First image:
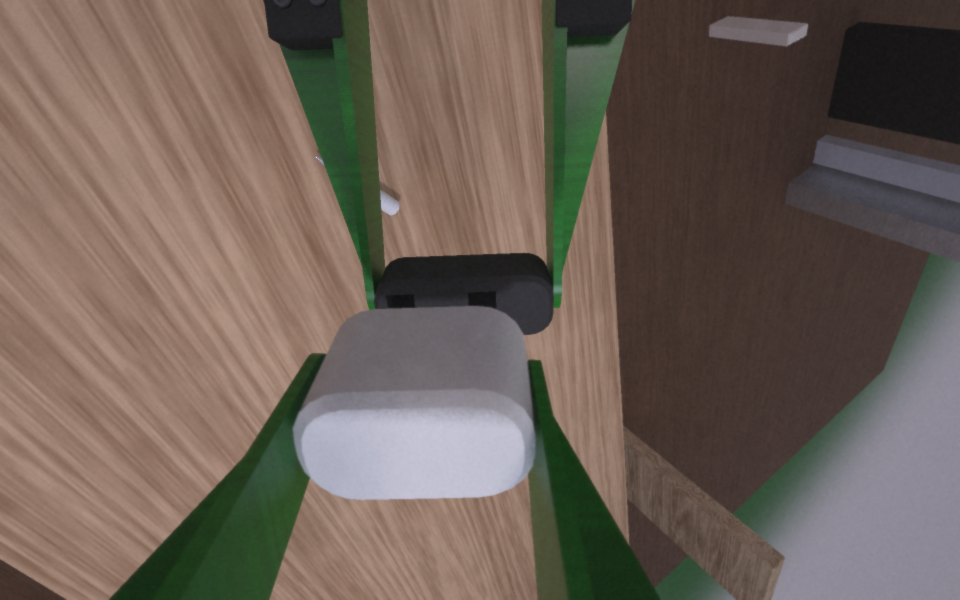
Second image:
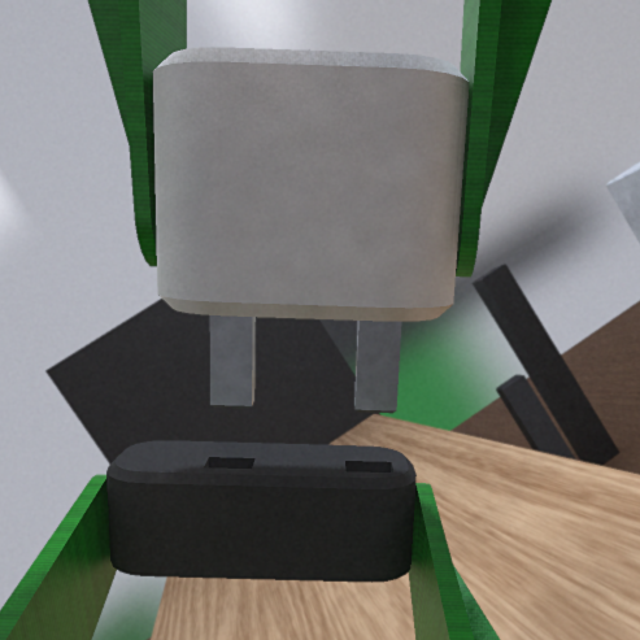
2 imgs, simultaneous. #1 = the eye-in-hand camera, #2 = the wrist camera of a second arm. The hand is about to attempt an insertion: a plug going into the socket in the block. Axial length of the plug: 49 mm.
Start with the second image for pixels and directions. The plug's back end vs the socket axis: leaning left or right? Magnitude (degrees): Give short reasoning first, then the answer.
Leading end at (303, 407)
30 mm back along its center line: (309, 207)
If it were straight, that would be at (307, 207)
The difference has a component of 1.3 px right
At about 6.89 px/mm, that's 1.3 / 6.89 = 0.2 mm
Its back end leans asin(0.2 / 30) = 0° that way
Final answer: 0°

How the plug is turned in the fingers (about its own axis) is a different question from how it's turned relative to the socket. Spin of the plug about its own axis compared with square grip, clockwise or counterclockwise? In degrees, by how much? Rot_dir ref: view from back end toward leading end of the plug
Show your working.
Across its leading end, its midline runs from (212, 404) to (395, 410)
Square in the fingers, that would run from (213, 403) to (395, 412)
So it's rolled about 4° counterclockwise
Final answer: Counterclockwise, 4°
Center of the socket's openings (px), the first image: (441, 301)
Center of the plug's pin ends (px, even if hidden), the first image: (436, 318)
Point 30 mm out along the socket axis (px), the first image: (431, 365)
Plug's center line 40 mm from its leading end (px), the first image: (419, 422)
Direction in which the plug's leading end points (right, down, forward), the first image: [0.01, -0.46, 0.89]
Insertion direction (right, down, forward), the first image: [0.01, -0.46, 0.89]
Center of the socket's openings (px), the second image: (299, 464)
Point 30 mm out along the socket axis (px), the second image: (303, 272)
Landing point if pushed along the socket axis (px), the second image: (302, 465)
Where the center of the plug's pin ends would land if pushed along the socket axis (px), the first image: (439, 301)
